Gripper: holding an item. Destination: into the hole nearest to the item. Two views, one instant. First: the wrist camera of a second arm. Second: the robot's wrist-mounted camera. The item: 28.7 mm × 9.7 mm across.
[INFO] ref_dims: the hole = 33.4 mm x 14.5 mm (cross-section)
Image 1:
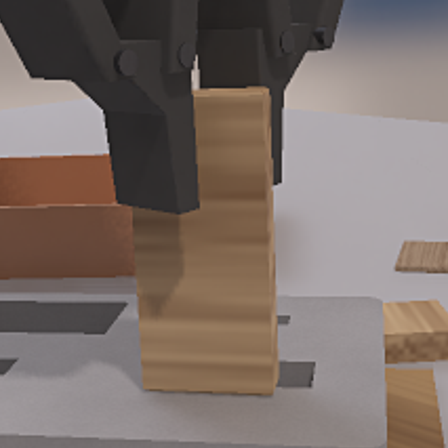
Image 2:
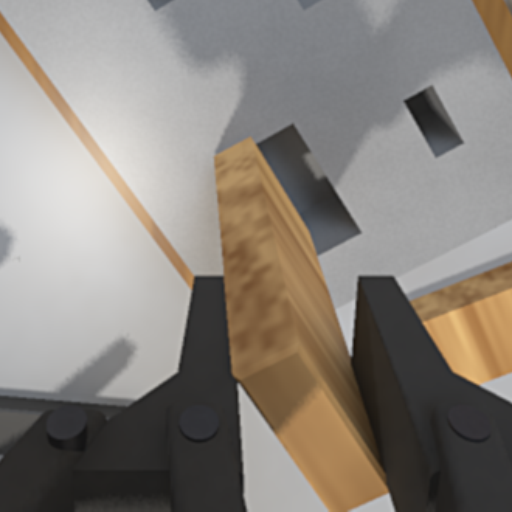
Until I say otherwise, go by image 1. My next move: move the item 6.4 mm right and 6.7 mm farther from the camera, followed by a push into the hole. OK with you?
Yes. It's already straight, so go ahead.
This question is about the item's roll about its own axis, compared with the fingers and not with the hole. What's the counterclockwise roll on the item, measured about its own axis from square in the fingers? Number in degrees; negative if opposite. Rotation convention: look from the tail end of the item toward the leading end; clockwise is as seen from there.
30
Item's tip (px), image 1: (211, 385)
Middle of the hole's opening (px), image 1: (239, 372)
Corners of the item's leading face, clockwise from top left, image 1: (156, 375), (275, 380), (270, 395), (146, 390)
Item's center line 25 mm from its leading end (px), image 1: (206, 276)
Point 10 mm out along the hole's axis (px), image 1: (237, 331)
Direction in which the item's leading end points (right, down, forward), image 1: [0.05, 0.98, 0.18]
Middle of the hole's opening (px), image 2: (301, 194)
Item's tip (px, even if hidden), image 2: (262, 193)
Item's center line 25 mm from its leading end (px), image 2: (276, 257)
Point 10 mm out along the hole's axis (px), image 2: (308, 217)
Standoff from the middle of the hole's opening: 0.2 mm
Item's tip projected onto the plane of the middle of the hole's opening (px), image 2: (262, 193)
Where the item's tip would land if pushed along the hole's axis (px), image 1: (211, 386)
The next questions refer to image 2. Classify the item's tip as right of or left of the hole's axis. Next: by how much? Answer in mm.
8.9 mm left
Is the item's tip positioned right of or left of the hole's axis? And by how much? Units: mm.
8.9 mm left
